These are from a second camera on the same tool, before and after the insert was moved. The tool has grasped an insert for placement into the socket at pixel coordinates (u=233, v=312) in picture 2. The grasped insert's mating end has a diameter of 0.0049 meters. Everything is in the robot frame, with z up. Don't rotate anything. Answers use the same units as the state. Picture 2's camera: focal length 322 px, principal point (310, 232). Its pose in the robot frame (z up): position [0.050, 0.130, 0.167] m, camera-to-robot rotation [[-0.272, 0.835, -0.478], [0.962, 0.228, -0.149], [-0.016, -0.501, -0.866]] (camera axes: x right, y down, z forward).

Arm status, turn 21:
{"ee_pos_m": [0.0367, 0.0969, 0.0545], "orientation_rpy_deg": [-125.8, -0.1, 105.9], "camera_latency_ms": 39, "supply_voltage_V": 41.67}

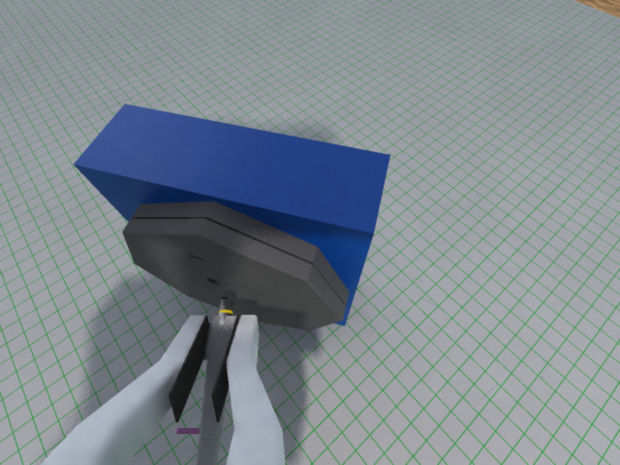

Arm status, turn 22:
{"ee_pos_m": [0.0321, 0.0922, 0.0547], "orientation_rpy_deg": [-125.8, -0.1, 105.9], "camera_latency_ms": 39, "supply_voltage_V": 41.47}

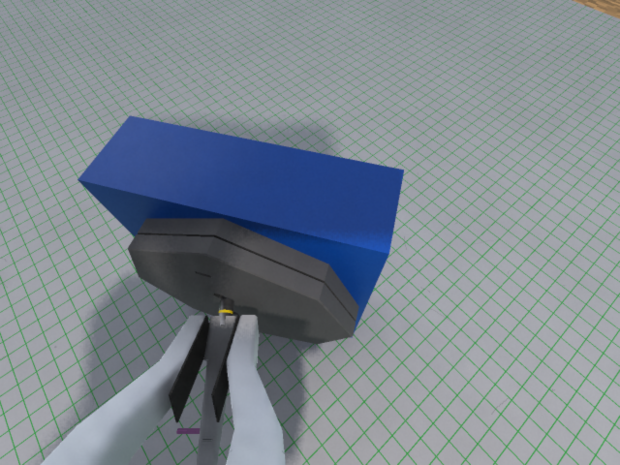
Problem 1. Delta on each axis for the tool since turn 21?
[-0.0046, -0.0047, 0.0002]
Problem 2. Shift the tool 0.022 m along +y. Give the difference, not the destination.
[0.0000, 0.0220, 0.0000]
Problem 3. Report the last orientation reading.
[-125.8, -0.1, 105.9]
